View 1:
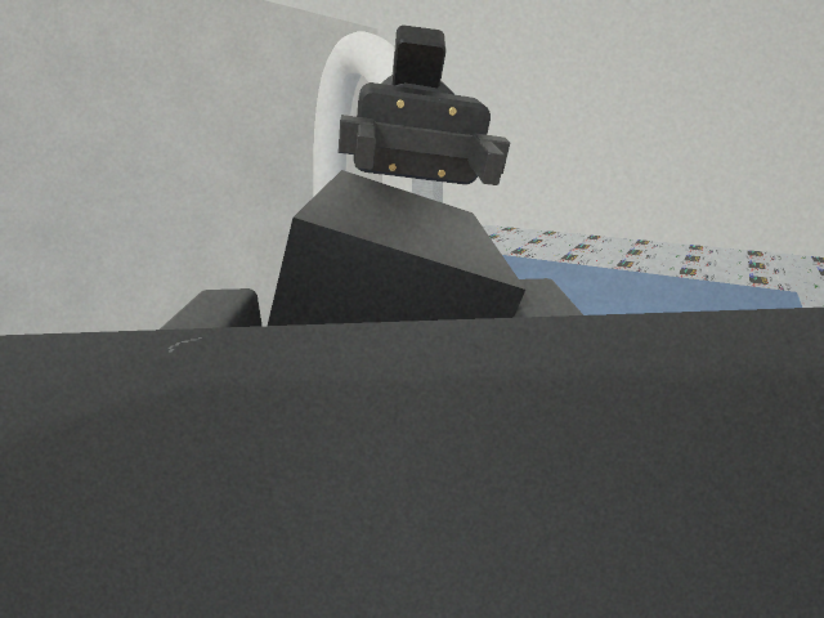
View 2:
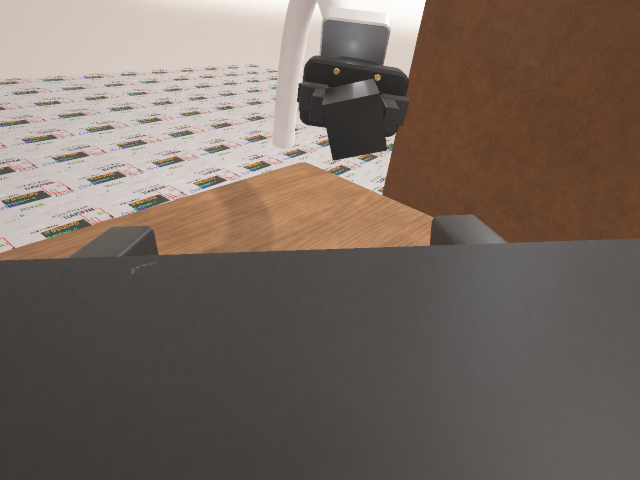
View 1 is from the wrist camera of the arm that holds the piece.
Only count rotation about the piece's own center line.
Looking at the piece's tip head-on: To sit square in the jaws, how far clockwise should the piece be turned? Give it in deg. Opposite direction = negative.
20
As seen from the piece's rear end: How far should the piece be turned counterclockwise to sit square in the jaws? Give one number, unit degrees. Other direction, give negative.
20
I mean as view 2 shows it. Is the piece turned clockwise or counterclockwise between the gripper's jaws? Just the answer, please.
counterclockwise
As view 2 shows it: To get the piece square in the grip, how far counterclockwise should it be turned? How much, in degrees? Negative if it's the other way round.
-20
